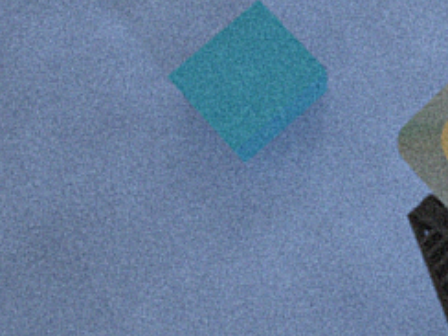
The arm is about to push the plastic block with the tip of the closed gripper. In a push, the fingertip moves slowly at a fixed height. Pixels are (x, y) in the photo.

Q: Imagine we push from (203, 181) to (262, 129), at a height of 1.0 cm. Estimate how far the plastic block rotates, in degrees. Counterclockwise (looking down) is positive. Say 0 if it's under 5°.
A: 29
